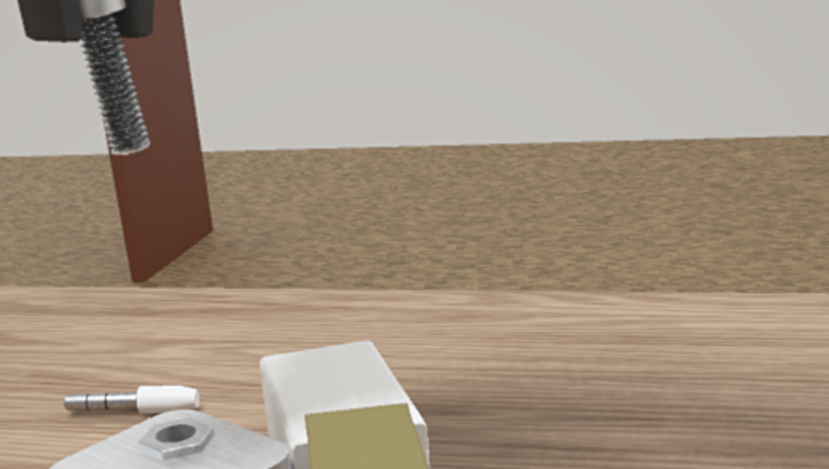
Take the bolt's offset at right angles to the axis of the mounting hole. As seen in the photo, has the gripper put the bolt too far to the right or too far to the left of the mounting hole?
It has put it too far to the right.
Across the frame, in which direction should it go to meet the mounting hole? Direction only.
left
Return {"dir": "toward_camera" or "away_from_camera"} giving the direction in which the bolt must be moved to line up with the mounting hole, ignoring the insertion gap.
{"dir": "away_from_camera"}
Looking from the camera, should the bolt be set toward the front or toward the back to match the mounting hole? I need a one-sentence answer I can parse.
It should be set toward the back.
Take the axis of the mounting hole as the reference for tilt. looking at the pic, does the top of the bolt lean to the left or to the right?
left
